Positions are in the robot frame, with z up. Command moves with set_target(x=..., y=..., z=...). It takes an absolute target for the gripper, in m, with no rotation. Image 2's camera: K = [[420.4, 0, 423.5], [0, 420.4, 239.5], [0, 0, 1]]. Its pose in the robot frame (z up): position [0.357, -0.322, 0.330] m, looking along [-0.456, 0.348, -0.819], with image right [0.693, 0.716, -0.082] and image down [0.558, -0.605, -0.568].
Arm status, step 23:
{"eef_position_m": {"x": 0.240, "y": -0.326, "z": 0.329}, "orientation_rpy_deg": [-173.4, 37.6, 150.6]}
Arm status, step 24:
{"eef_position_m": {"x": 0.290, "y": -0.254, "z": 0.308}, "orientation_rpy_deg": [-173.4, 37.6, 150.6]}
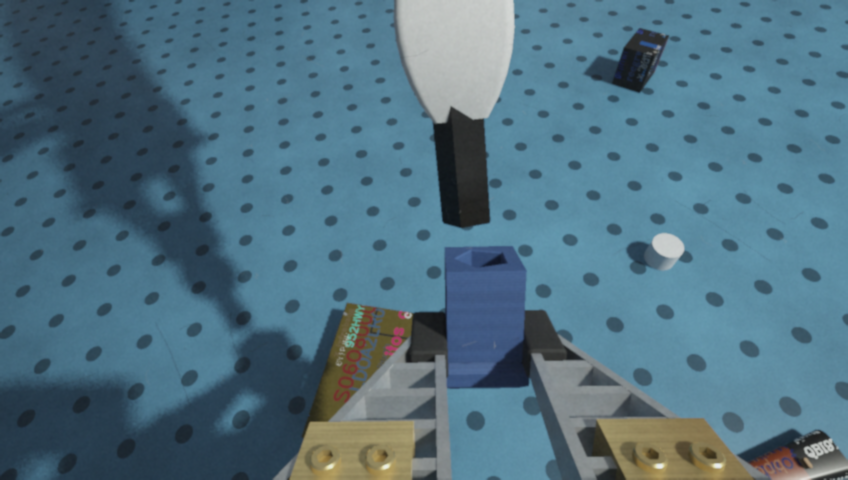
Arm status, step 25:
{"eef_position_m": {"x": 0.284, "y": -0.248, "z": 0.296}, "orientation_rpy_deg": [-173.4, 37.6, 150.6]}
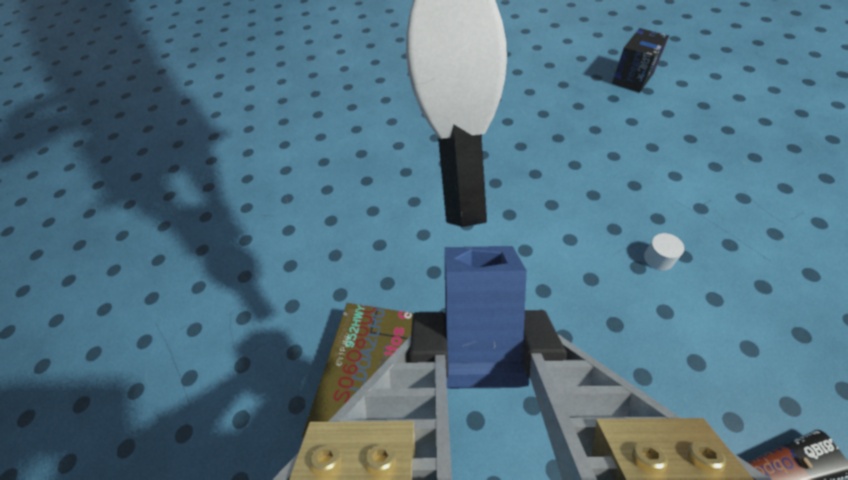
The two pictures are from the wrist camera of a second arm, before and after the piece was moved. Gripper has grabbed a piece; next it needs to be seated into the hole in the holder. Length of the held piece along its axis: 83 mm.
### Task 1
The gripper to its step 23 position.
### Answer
set_target(x=0.240, y=-0.326, z=0.329)
